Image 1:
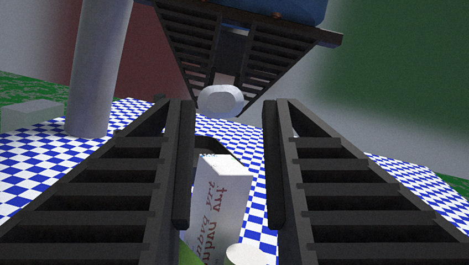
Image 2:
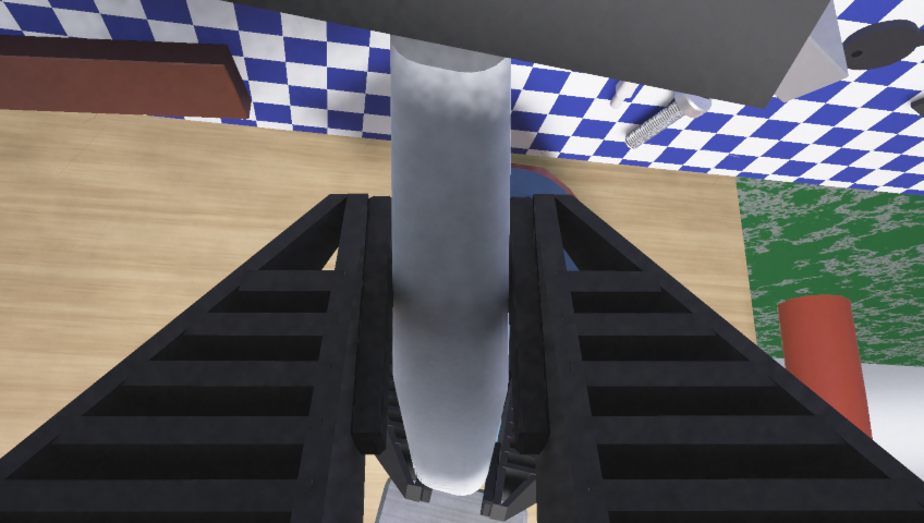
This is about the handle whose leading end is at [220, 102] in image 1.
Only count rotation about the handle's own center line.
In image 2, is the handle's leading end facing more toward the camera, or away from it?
Away

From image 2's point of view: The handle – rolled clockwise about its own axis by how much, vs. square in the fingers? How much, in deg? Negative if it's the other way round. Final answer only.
15.0

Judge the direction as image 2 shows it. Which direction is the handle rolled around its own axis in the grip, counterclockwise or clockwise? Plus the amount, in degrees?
Clockwise, 15.0°

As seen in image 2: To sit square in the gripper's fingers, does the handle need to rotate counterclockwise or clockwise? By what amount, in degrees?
Counterclockwise, 15.0°
